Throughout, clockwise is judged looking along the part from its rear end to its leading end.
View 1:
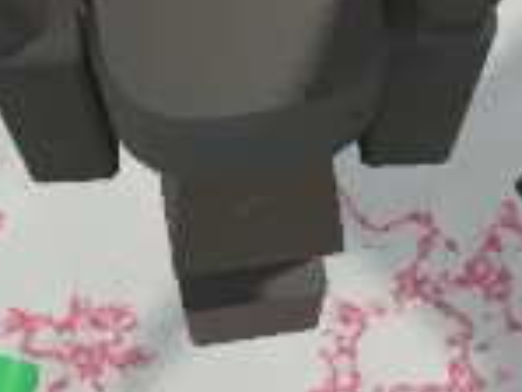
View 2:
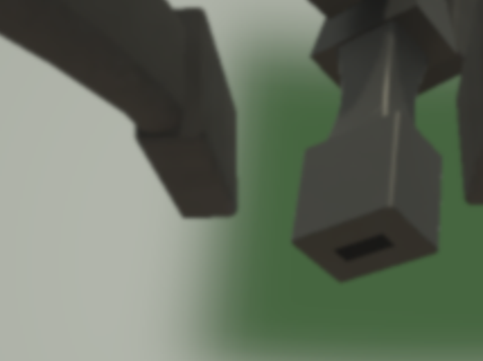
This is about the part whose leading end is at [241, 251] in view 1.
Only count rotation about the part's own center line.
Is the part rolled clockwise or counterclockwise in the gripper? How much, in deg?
counterclockwise, 6 deg
